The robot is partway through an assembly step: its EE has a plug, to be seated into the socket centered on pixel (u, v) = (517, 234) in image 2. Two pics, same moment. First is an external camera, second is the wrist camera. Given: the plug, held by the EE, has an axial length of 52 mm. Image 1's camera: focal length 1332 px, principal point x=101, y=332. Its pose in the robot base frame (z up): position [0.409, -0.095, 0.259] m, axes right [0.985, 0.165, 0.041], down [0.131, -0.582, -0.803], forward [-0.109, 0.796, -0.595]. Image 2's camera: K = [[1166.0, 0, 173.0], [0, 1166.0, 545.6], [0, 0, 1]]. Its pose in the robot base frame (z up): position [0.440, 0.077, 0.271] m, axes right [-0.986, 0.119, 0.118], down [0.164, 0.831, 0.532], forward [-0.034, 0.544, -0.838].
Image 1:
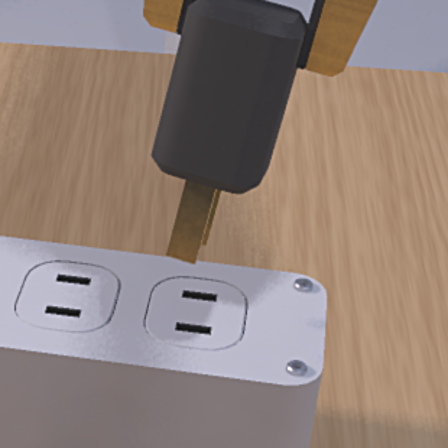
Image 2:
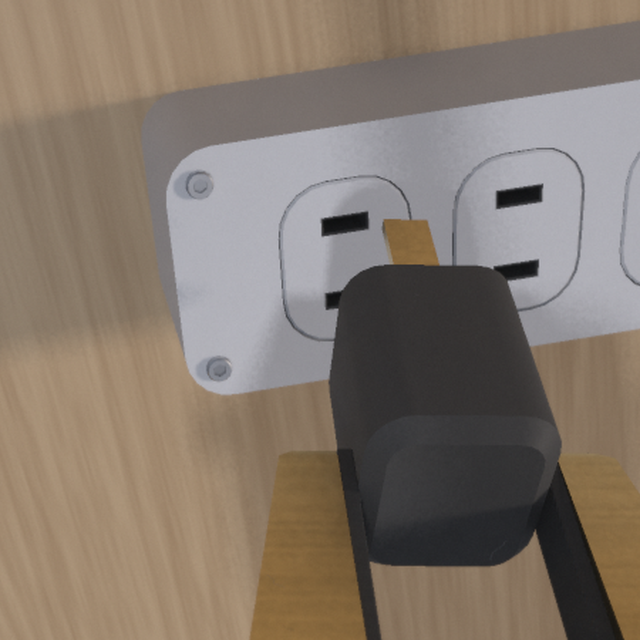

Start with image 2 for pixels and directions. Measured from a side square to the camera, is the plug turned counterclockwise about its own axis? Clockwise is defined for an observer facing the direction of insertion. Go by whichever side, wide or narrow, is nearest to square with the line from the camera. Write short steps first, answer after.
Across its leading end, its midline runs from x=376, y=260 to x=418, y=261
Square to the camera, that would run from x=376, y=266 to x=418, y=254
So it's rolled about 19° clockwise
Answer: No
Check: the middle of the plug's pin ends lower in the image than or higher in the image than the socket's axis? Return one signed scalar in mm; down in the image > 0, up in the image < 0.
-3.2
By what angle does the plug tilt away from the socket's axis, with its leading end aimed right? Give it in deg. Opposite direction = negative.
7
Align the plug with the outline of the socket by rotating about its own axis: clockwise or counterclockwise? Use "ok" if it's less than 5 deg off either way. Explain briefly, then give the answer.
Across its leading end, its midline runs from x=376, y=260 to x=418, y=261
Matched to the socket, that would run from x=376, y=262 to x=419, y=258
So it's rolled about 7° clockwise
Answer: Counterclockwise
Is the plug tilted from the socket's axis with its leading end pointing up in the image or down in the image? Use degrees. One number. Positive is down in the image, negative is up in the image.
-14
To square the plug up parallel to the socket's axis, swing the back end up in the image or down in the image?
Up
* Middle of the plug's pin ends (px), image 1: x=186, y=250
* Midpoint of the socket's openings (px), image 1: x=68, y=295
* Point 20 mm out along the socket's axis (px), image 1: x=70, y=219
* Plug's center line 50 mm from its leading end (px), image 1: x=250, y=16
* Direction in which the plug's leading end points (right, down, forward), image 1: [-0.22, 0.89, 0.41]
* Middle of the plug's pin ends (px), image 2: x=397, y=260
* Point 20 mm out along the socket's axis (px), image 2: x=565, y=275
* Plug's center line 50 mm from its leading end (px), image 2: x=451, y=496
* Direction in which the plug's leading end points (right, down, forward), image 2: [0.00, -0.73, 0.69]
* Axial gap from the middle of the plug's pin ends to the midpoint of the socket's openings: 19.8 mm
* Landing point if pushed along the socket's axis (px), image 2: x=363, y=221
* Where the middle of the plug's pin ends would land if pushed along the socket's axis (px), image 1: x=179, y=326
